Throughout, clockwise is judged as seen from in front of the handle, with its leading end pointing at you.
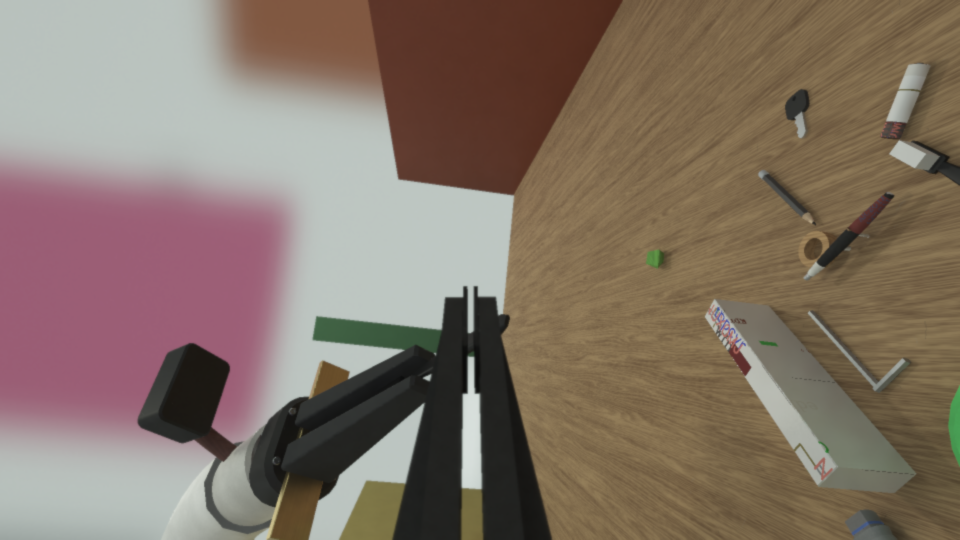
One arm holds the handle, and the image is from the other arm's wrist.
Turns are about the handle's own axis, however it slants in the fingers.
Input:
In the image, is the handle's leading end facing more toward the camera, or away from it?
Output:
toward
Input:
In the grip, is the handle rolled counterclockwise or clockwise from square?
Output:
clockwise
